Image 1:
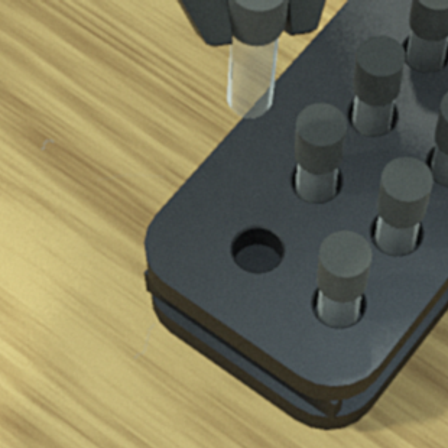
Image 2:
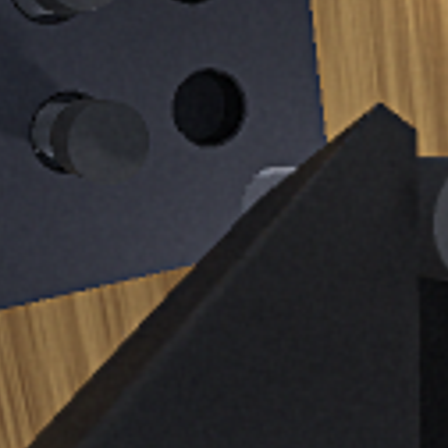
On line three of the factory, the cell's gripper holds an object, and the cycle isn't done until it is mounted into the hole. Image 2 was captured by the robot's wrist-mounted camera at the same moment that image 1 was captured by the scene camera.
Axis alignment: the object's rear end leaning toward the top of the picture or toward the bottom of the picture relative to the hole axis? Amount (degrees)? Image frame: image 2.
up, 5°
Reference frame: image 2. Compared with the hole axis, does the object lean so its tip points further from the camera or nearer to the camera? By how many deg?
nearer, 1°
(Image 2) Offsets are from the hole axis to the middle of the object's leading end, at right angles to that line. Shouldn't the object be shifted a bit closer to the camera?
No
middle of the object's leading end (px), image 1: (249, 100)
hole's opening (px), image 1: (257, 249)
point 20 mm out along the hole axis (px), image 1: (258, 199)
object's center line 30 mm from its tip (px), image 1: (256, 9)
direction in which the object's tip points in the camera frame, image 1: [-0.05, 0.33, 0.94]
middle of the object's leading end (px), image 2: (274, 205)
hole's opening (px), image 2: (210, 107)
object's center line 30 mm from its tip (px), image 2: (434, 217)
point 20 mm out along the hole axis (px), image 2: (266, 113)
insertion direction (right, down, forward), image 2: [-0.50, -0.17, 0.85]
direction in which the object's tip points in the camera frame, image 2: [-0.53, -0.08, 0.85]
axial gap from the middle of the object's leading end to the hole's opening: 37.2 mm
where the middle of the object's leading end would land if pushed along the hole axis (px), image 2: (167, 172)
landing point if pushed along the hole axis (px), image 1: (249, 202)
